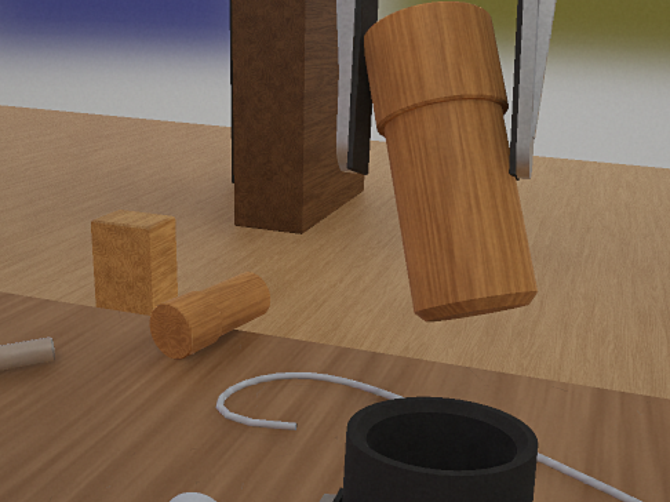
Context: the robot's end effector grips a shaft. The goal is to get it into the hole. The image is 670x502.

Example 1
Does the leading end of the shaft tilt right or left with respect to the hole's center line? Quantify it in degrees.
Right, 15 deg
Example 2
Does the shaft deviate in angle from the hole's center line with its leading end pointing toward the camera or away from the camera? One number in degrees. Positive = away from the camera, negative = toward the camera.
-17
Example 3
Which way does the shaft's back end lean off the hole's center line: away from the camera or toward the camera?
Away
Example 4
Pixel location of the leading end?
(477, 313)
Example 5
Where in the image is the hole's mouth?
(442, 431)
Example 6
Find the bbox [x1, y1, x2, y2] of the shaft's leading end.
[426, 303, 529, 322]
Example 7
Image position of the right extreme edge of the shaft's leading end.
(529, 304)
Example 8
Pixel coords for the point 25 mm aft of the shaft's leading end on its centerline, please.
(455, 187)
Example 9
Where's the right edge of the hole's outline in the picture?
(517, 439)
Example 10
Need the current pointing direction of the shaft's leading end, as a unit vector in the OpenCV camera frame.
[0.16, 0.97, -0.19]
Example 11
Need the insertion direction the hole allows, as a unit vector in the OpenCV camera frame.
[-0.07, 0.99, 0.12]
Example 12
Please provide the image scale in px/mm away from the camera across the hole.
2.0
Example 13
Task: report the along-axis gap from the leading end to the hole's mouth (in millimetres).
24.7 mm
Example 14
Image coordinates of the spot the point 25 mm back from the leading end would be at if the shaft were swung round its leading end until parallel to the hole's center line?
(487, 183)
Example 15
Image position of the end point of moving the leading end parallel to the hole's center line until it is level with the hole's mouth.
(467, 436)
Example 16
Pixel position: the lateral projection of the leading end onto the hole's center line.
(451, 309)
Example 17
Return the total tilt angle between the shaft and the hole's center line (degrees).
22 deg
